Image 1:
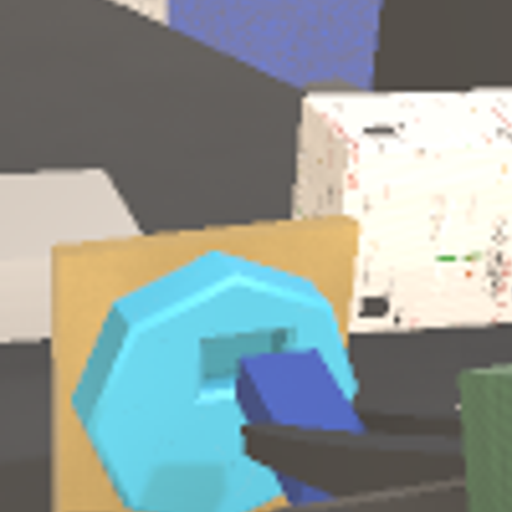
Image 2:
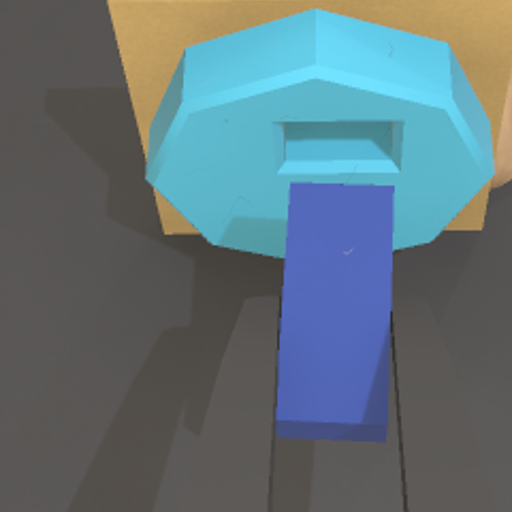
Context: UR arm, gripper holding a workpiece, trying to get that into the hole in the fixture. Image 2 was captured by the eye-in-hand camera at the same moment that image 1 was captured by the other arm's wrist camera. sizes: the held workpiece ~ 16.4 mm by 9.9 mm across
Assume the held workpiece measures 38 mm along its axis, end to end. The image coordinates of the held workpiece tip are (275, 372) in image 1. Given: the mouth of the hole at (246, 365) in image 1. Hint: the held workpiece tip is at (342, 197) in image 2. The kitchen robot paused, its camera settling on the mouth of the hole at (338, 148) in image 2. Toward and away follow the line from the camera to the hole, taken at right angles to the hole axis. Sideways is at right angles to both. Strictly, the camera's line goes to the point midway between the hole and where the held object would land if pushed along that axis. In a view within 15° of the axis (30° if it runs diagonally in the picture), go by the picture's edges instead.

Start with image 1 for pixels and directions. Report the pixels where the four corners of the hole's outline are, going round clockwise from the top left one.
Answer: (206, 344), (289, 333), (284, 384), (203, 395)

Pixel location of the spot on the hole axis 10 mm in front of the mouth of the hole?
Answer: (264, 387)

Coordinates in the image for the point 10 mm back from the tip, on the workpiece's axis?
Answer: (291, 402)

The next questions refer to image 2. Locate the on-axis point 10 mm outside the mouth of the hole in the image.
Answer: (338, 197)

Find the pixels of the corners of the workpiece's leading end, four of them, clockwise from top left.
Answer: (290, 181), (394, 185), (392, 212), (292, 209)

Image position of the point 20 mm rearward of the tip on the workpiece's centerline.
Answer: (336, 314)

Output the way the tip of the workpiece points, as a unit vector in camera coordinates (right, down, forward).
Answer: [0.06, -0.91, 0.41]

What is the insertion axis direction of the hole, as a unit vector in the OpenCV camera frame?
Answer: [0.01, -0.85, 0.52]

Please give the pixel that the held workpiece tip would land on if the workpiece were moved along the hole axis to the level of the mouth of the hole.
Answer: (341, 129)

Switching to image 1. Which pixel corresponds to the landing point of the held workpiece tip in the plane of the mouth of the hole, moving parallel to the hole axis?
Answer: (250, 342)

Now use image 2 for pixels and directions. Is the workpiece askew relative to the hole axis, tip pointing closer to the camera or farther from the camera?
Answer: closer

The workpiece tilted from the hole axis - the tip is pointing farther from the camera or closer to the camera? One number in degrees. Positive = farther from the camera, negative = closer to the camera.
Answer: -7

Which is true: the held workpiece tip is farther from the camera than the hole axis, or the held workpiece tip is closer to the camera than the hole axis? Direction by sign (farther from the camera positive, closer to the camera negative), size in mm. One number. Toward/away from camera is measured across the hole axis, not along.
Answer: -5.2

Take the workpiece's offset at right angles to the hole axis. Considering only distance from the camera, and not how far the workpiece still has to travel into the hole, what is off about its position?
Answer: It is too close to the camera

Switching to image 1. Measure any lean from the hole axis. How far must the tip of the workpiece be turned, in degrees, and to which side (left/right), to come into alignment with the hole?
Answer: 7 degrees, left

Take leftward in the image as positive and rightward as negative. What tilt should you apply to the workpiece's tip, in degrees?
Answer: 7°
